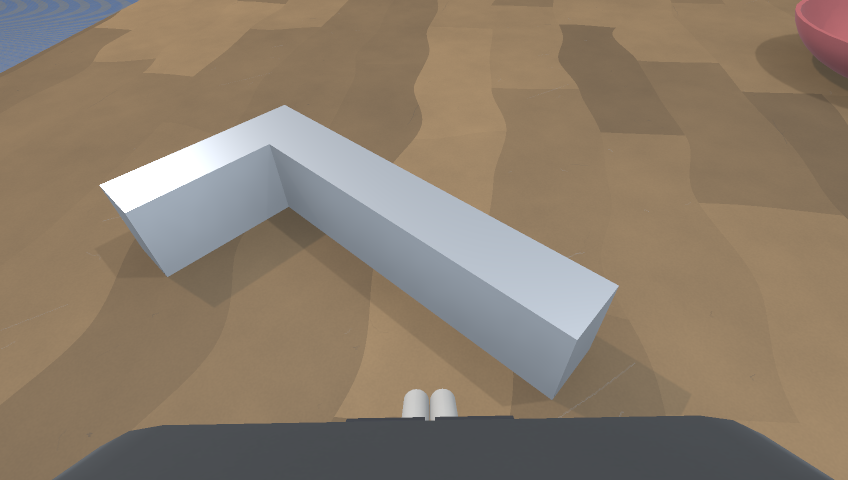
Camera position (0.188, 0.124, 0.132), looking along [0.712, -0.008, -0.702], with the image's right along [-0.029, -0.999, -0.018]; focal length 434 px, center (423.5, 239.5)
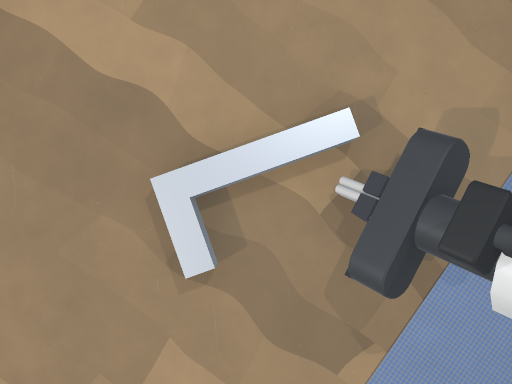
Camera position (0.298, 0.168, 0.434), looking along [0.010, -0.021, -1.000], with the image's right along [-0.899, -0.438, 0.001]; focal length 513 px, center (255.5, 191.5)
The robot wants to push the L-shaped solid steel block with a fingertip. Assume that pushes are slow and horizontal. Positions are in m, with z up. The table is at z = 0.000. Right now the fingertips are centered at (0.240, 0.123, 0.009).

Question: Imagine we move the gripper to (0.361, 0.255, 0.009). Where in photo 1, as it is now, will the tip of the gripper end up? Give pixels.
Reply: (146, 177)

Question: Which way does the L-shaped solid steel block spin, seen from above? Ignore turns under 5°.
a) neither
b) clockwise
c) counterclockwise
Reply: b

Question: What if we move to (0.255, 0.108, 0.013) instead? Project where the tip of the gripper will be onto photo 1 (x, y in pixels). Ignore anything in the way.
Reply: (477, 360)

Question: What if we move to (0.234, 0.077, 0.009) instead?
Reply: (598, 432)

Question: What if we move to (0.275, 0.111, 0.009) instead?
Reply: (460, 315)

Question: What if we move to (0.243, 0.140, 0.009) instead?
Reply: (372, 409)
